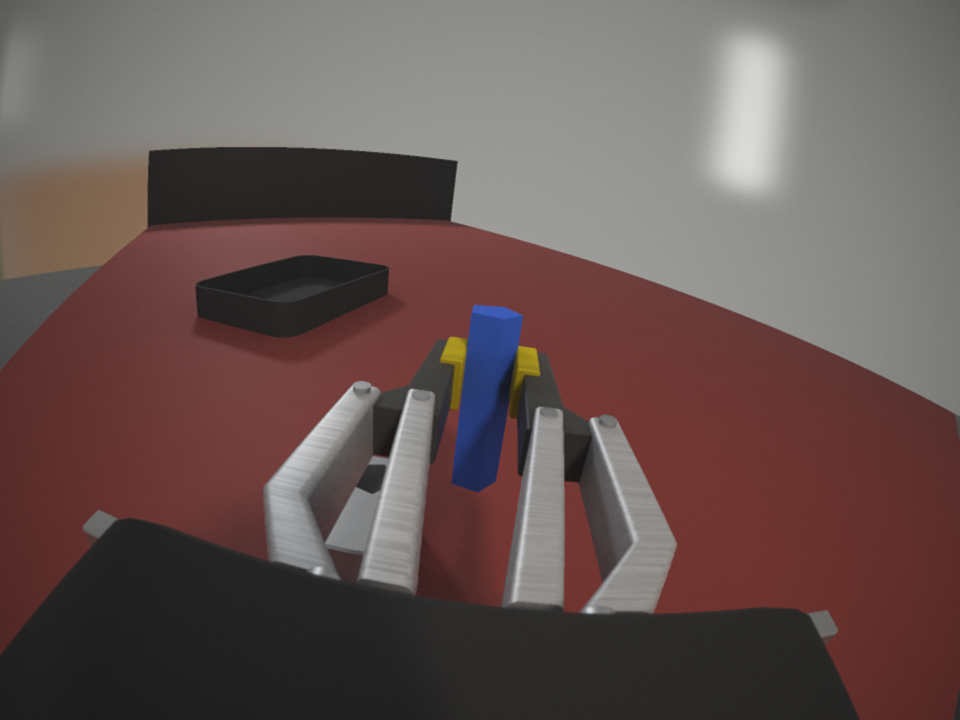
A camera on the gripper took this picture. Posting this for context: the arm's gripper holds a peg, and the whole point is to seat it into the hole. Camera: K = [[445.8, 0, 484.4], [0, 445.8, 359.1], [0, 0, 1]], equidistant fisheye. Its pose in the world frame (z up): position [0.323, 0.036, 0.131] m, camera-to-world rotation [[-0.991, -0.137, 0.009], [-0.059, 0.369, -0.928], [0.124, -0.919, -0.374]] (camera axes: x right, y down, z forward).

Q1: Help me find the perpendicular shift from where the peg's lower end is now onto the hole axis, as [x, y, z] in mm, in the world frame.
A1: [40.4, -0.7, 0.0]

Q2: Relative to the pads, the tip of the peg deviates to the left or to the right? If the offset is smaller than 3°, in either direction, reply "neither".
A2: neither

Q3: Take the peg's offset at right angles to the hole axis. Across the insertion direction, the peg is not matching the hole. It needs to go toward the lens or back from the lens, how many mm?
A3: Back from the lens, 6.5 mm.

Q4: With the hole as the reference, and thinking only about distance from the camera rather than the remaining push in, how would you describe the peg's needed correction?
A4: Further from the camera

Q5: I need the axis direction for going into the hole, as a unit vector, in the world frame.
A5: [0.00, 0.00, -1.00]

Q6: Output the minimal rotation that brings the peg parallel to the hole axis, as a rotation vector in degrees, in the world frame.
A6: [-3, 0, 0]

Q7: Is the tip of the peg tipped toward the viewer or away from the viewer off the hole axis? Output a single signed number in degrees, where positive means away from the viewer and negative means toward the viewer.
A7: -3

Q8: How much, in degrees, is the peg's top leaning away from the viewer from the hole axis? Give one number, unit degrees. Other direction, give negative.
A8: +3
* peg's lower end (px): (472, 478)
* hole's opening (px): (371, 477)
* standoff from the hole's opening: 8.2 mm
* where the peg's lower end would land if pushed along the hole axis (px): (469, 494)
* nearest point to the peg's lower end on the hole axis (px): (370, 461)
